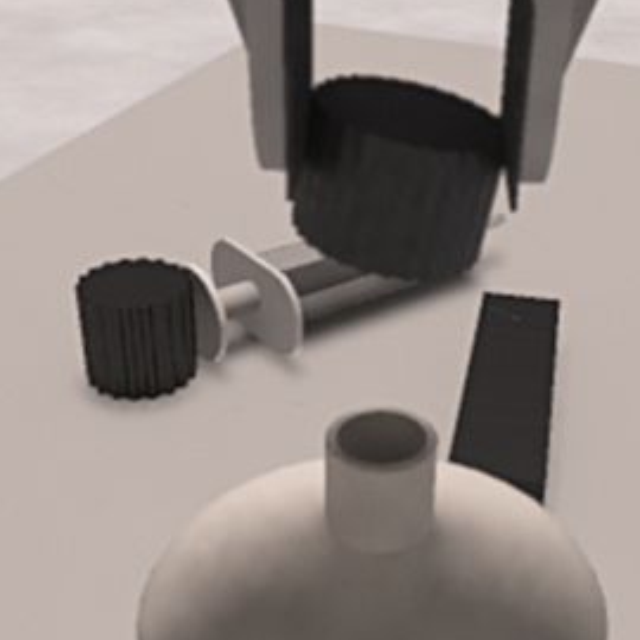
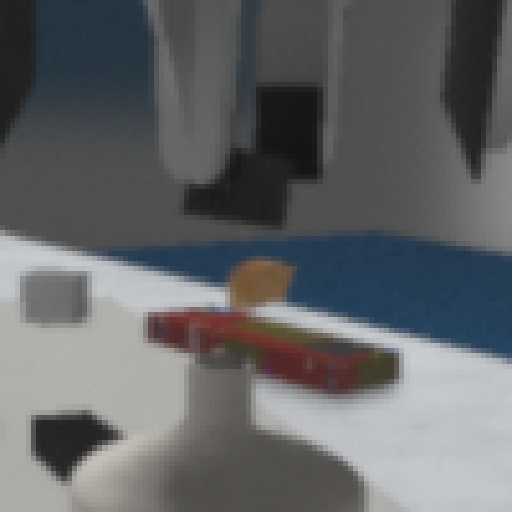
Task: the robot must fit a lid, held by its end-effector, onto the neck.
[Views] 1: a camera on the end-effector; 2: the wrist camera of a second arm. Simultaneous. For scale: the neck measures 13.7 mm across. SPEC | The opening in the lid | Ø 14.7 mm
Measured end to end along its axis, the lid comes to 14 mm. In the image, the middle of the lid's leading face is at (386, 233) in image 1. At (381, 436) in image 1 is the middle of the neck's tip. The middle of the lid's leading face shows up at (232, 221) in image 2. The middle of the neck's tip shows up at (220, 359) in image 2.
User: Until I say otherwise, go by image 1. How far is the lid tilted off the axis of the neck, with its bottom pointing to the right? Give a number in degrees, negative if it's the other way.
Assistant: -10

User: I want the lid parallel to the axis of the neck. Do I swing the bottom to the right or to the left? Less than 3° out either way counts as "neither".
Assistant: right

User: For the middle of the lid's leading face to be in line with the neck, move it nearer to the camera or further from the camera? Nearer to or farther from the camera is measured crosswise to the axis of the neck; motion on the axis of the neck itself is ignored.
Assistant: further

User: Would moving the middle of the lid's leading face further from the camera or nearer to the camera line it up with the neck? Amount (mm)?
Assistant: further, 2.9 mm

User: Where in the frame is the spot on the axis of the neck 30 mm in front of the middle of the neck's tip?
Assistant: (388, 208)

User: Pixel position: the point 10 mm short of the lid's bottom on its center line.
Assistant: (405, 146)

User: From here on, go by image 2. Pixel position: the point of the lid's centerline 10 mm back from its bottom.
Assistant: (241, 171)

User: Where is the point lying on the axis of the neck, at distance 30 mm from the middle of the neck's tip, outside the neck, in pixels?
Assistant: (224, 211)

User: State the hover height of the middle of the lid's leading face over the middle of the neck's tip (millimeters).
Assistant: 28.4 mm

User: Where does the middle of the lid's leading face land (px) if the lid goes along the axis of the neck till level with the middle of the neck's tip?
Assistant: (228, 362)

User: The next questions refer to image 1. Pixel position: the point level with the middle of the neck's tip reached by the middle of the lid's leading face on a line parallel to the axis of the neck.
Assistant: (380, 450)

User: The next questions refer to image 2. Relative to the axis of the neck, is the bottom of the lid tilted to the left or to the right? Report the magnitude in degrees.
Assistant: left, 8°

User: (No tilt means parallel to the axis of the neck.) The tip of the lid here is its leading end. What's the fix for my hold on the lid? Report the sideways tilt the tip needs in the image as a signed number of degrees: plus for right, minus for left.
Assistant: 8°
